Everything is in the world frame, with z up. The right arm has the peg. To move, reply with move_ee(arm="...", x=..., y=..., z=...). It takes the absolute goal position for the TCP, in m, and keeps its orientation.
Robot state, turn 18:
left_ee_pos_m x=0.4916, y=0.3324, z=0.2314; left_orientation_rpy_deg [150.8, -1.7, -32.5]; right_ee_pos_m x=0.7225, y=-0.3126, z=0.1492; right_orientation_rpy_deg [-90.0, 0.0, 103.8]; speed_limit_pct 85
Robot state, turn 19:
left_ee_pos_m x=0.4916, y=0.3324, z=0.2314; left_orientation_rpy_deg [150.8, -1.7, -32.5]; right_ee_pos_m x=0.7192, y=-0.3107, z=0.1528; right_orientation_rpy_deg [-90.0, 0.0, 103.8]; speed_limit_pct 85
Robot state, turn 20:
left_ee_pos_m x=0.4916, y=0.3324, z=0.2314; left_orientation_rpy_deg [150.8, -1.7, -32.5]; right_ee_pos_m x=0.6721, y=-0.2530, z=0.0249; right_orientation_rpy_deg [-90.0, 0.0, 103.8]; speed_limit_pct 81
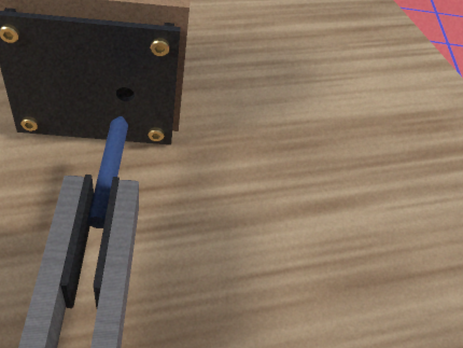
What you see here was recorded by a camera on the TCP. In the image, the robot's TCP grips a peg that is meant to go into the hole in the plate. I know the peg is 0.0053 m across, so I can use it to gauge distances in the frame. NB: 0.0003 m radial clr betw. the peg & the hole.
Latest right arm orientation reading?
[-90.0, 0.0, 103.8]
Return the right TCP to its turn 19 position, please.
move_ee(arm="right", x=0.7192, y=-0.3107, z=0.1528)
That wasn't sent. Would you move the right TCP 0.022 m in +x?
move_ee(arm="right", x=0.6941, y=-0.2530, z=0.0249)
